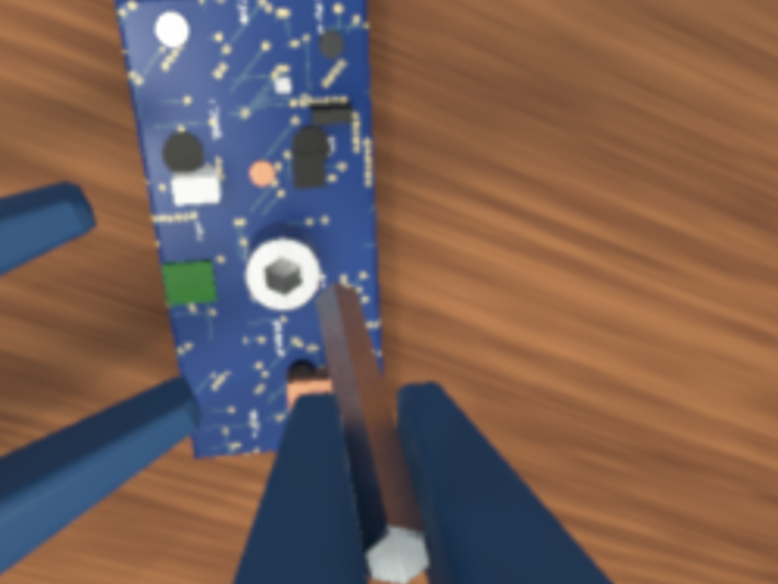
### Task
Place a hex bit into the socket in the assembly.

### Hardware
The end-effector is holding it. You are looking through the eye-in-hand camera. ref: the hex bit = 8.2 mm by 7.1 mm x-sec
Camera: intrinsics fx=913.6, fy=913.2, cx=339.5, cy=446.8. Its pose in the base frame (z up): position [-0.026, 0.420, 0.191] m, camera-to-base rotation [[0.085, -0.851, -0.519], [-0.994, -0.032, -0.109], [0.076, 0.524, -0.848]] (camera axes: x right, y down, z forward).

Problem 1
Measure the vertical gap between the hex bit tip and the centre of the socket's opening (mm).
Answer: 23
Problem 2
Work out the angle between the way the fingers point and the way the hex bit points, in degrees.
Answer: 1
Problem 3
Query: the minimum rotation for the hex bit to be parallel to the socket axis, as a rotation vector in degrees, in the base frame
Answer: [-1, 0, 0]
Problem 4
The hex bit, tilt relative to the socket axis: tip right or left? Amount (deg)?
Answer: 1° left
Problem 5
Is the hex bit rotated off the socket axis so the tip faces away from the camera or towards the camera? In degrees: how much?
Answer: 0°
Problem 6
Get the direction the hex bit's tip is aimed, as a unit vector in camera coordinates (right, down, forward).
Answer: [-0.09, -0.52, 0.85]
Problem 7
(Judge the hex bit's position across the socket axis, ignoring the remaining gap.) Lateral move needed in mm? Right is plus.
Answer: -9 mm
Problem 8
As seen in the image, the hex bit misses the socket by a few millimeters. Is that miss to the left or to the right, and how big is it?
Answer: To the right, 9 mm
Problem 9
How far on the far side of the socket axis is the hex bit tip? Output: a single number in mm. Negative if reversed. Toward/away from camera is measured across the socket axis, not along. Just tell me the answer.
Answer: -3
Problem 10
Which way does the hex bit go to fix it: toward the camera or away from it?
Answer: Away from the camera, 3 mm.
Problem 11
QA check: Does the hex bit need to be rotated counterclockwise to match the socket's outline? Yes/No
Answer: No
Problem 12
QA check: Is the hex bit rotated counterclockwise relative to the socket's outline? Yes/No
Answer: Yes
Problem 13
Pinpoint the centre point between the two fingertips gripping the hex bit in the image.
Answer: [368, 426]
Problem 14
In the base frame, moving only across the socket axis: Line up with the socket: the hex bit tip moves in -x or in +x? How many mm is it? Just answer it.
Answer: 5 mm -x
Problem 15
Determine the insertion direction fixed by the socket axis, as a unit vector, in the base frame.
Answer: [0.00, 0.00, -1.00]
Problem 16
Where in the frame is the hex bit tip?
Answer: [338, 302]
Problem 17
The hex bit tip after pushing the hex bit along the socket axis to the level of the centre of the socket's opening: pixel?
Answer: [329, 255]
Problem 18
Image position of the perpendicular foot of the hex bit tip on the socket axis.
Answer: [286, 325]
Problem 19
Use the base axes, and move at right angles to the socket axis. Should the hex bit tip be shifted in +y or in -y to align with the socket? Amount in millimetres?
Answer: 9 mm +y
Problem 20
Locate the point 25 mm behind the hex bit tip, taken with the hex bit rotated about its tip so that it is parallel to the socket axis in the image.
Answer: [351, 369]
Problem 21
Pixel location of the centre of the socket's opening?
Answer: [283, 276]
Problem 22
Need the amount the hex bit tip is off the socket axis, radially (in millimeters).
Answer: 10
